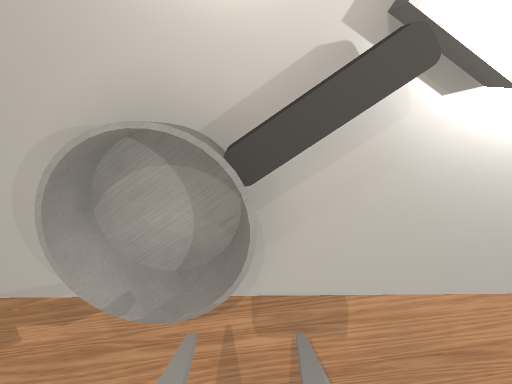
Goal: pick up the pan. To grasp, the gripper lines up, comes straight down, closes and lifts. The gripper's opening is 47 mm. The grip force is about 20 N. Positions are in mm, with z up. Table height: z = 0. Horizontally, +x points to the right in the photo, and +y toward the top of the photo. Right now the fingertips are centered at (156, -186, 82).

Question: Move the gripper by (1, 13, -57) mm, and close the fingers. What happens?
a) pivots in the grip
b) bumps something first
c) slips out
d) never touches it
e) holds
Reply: a
